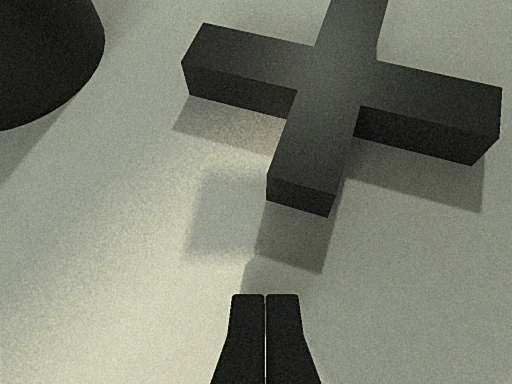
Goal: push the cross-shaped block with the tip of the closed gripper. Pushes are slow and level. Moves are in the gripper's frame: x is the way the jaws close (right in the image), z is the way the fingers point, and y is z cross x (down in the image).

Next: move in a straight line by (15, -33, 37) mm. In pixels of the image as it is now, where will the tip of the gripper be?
(309, 155)

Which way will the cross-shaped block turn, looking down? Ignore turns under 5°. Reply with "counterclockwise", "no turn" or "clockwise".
no turn
